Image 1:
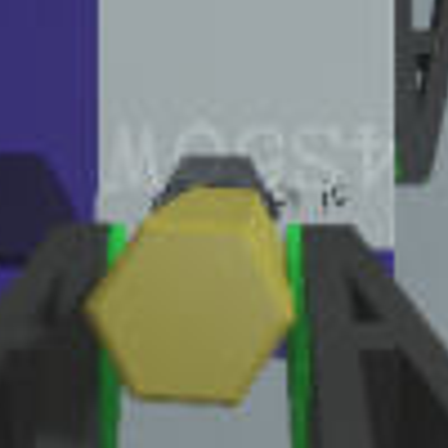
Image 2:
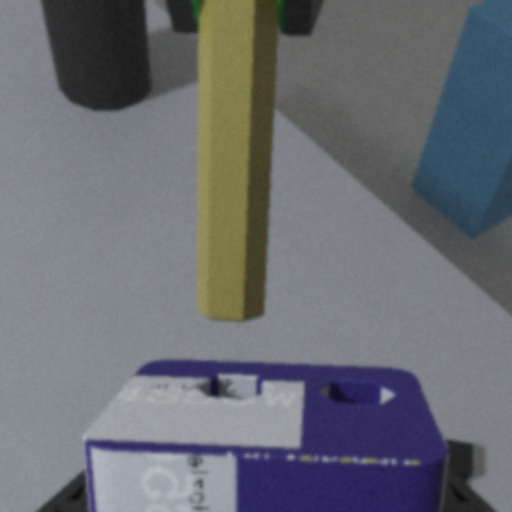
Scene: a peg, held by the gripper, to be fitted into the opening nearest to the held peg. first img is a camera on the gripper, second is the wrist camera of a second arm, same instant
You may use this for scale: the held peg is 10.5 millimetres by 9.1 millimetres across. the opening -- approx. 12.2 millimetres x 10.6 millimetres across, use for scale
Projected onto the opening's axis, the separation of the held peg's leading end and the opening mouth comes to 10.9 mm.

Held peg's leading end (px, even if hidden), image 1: [222, 239]
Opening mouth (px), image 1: [214, 213]
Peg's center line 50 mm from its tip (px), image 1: [201, 288]
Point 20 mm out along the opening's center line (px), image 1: [215, 226]
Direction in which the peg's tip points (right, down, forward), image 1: [-0.01, 0.01, 1.00]
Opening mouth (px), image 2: [233, 386]
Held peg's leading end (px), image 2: [230, 314]
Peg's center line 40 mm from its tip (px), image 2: [239, 12]
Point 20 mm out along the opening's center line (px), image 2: [233, 255]
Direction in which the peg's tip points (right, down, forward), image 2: [-0.06, 0.92, 0.38]
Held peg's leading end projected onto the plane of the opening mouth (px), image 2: [230, 382]
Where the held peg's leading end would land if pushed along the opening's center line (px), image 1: [221, 232]
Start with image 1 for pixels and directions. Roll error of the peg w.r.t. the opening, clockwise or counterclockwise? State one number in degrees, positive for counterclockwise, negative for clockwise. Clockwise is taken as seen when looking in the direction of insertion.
-3.1
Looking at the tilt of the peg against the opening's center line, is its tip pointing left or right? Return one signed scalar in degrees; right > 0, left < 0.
2.0
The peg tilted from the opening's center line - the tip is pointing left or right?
Right
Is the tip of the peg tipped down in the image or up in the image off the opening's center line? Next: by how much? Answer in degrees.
Down, 0.5°
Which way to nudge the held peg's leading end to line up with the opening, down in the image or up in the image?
Up
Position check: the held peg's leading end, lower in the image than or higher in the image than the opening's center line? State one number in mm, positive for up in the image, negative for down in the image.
-1.7
